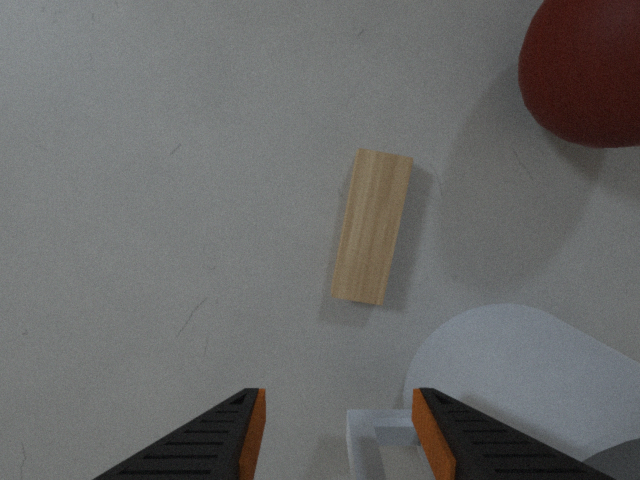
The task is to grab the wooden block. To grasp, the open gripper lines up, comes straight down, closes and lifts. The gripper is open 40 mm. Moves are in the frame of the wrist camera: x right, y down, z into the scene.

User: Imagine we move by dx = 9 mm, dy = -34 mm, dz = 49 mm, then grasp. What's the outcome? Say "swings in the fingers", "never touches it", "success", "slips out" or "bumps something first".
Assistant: success

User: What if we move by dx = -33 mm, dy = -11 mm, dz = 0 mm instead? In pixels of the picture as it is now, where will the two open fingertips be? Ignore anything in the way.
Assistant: [144, 364] and [291, 364]

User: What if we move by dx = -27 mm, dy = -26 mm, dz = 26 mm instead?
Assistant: [199, 293] and [314, 293]

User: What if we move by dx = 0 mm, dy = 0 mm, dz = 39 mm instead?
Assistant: [281, 356] and [385, 356]

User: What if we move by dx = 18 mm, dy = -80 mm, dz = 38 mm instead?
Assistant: [329, 147] and [433, 148]
